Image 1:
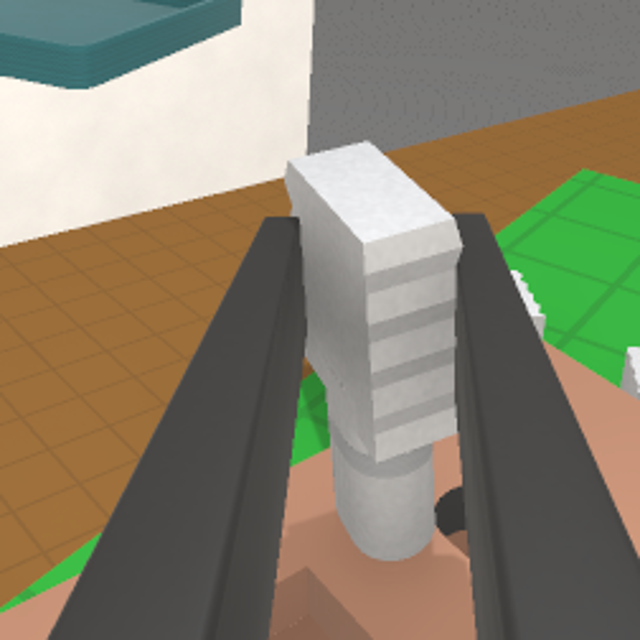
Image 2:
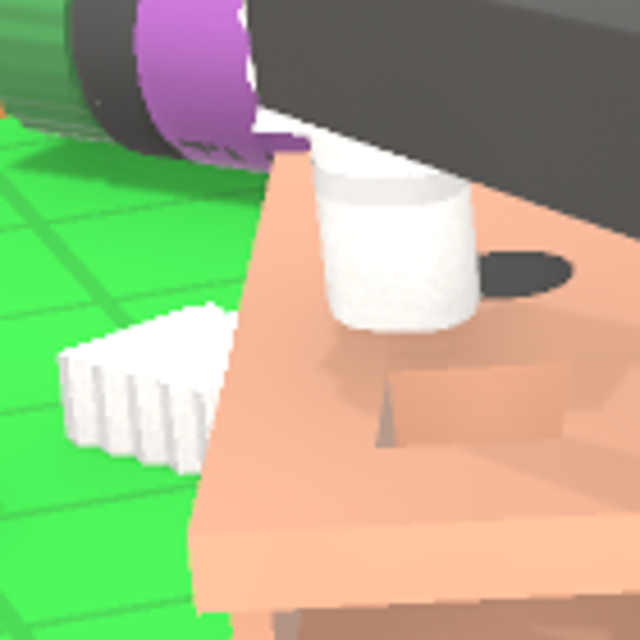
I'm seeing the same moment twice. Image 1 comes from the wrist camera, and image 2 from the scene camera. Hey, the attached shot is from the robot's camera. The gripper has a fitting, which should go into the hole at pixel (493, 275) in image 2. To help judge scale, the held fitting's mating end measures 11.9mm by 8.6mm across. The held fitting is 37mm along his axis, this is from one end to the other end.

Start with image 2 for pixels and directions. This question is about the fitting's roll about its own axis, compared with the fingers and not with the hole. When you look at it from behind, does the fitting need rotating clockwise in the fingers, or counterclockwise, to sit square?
clockwise
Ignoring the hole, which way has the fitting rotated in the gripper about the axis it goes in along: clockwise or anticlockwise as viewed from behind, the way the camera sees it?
anticlockwise
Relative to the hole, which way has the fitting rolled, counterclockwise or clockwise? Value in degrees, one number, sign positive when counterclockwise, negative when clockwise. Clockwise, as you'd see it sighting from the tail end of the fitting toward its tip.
-13
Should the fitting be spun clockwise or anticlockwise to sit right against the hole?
anticlockwise
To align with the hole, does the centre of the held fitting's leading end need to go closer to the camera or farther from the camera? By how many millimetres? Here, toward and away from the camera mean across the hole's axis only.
farther, 8.0 mm
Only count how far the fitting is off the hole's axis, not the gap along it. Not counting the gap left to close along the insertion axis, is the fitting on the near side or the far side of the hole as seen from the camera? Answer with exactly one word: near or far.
near
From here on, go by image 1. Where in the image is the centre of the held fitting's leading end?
(385, 517)
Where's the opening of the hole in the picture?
(490, 525)
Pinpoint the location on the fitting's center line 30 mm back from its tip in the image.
(370, 262)
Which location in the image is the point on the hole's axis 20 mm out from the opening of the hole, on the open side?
(498, 360)
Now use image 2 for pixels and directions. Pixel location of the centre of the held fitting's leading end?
(405, 307)
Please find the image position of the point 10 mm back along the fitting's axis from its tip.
(392, 189)
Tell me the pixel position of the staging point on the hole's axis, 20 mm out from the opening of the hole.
(471, 34)
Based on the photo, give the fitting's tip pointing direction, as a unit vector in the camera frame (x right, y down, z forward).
[0.07, 0.84, 0.54]
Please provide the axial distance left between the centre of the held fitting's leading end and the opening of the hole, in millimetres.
1.4 mm
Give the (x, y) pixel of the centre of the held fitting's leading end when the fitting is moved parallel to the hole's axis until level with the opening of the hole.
(407, 324)
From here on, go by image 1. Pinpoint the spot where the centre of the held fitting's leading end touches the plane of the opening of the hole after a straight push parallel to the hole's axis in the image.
(385, 528)
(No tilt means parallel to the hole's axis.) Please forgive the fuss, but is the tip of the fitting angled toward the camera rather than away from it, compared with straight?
No
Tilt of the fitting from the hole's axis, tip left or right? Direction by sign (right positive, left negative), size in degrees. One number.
+2
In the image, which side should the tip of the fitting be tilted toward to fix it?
Left
